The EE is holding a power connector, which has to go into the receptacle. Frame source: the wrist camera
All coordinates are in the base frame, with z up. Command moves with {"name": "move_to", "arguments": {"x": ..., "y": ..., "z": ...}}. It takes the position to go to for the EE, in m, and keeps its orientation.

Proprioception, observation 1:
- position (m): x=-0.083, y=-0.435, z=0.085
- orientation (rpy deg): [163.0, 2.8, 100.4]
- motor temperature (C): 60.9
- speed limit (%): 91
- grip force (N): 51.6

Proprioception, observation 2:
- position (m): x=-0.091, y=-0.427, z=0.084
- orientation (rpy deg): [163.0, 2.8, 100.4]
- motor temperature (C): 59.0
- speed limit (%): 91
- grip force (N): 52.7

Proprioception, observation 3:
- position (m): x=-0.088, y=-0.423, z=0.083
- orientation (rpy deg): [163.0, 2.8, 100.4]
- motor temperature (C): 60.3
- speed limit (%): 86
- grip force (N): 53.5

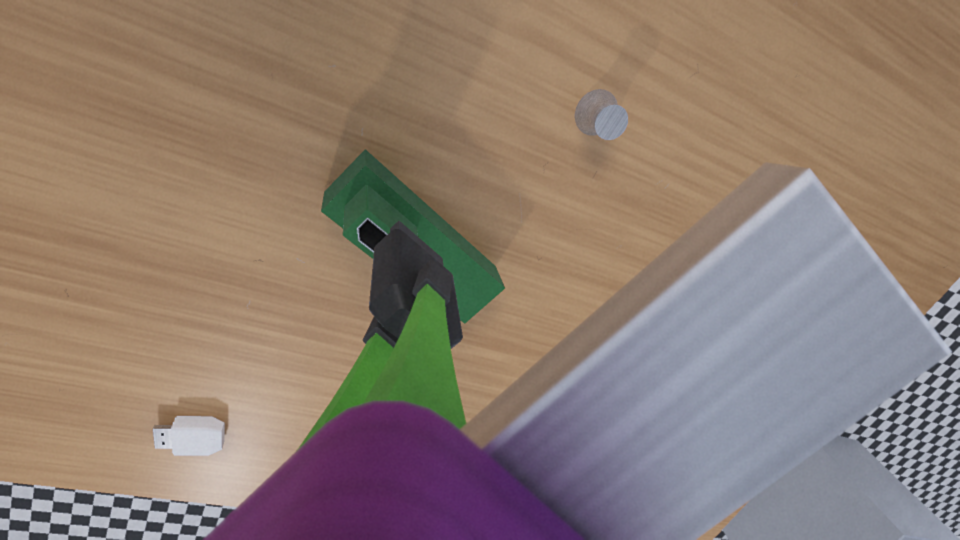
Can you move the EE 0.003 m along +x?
{"name": "move_to", "arguments": {"x": -0.085, "y": -0.423, "z": 0.083}}

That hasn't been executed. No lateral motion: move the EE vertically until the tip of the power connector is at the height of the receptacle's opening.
{"name": "move_to", "arguments": {"x": -0.088, "y": -0.423, "z": 0.080}}

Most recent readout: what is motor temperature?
60.3 C
